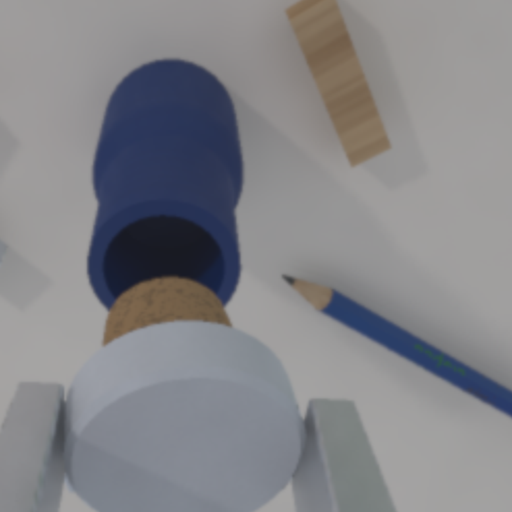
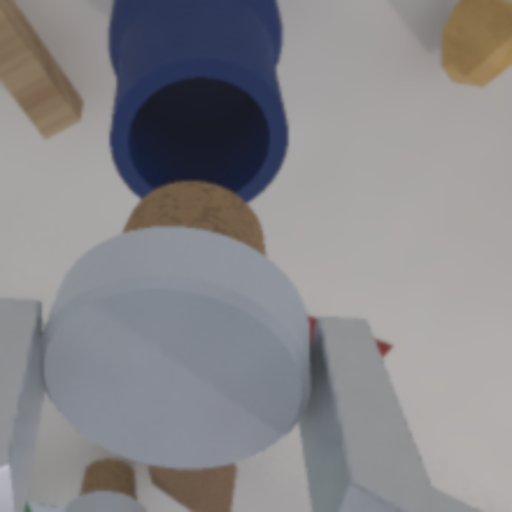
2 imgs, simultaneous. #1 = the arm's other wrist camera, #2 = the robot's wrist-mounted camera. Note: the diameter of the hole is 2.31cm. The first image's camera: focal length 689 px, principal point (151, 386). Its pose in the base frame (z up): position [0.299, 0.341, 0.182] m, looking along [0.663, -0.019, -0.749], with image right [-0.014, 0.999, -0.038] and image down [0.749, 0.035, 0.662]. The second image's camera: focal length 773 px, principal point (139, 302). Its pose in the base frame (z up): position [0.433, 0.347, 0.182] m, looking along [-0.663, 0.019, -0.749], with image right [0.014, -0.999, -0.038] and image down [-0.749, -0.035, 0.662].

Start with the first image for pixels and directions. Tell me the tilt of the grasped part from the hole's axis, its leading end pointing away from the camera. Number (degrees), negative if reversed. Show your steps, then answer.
If it were straight, the grasped part would be seen about 37° from end-on
It's seen about 38° from end-on
Its tail end leans 38 - 37 = 1° further from the camera, so its leading end points nearer to the camera
Answer: -1
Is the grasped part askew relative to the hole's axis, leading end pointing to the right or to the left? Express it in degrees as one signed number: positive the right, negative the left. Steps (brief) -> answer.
Leading end at (166, 329)
20 mm back along its center line: (179, 415)
If it were straight, that would be at (163, 415)
The difference has a component of 16.0 px to the right
At about 7.15 px/mm, that's 16.0 / 7.15 = 2.2 mm
Its tail end leans asin(2.2 / 20) = 6° that way, so its leading end points to the left
Answer: -6
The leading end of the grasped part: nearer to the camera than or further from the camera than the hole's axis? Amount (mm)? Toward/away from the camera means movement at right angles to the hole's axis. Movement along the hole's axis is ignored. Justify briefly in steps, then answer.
The first image: leading end at (166, 329), hole at (163, 270)
The second image: leading end at (194, 240), hole at (198, 143)
Let g be the gap along the axis, d the offset away from the first image's camera, and s the offset to the right in the first image
s ≈ 0.9 mm
In the first image it looks 9.4 mm out along the axis: 0.53 g + 0.85 d - 0.01 s = 9.4
In the second image it looks 13.7 mm out along the axis: 0.5 g - 0.86 d - 0.09 s = 13.7
Solving: g = 22.5 mm, d = -3.0 mm
Answer: 3.0 mm nearer
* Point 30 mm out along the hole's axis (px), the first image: (159, 373)
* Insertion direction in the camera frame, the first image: [0.04, -0.66, 0.75]
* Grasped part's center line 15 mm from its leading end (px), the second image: (182, 309)
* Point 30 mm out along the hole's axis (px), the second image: (203, 257)
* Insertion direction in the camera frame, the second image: [0.04, -0.66, 0.75]
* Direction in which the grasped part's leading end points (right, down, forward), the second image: [0.15, -0.65, 0.75]
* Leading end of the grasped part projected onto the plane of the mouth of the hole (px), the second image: (192, 159)
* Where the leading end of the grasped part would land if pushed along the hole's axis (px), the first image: (168, 257)
